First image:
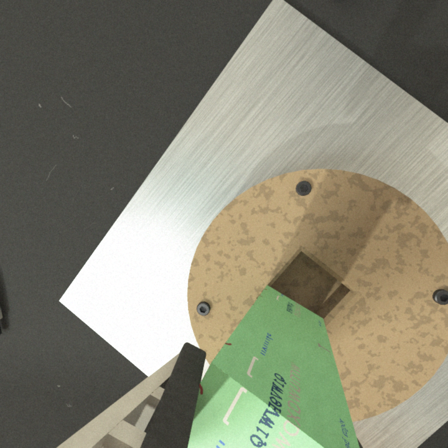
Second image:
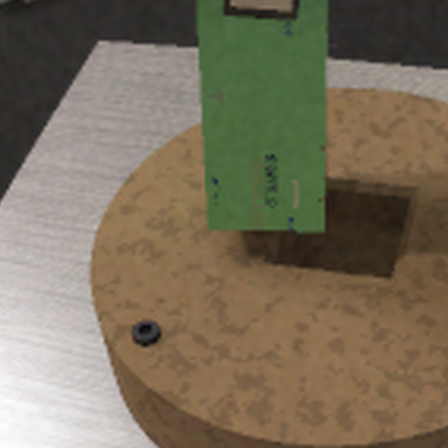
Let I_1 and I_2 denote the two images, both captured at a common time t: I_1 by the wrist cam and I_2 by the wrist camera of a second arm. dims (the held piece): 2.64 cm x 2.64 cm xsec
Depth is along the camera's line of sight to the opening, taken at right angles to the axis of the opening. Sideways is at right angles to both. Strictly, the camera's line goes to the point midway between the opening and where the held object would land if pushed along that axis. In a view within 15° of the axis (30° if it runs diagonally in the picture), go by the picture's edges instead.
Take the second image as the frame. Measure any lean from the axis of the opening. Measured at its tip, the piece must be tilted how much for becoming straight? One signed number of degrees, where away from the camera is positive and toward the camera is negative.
+13°
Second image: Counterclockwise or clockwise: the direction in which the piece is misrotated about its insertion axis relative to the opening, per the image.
counterclockwise
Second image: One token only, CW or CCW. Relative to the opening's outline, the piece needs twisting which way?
CW
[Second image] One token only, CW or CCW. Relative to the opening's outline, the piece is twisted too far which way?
CCW
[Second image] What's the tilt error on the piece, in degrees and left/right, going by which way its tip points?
4° left
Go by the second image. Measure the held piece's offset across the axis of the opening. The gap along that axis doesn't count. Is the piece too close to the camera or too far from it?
Too far
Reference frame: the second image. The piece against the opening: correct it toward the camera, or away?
toward the camera
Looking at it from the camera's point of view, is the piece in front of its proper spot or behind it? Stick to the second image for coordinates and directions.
behind
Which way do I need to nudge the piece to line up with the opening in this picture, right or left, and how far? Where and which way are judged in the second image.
Right, 17.0 mm
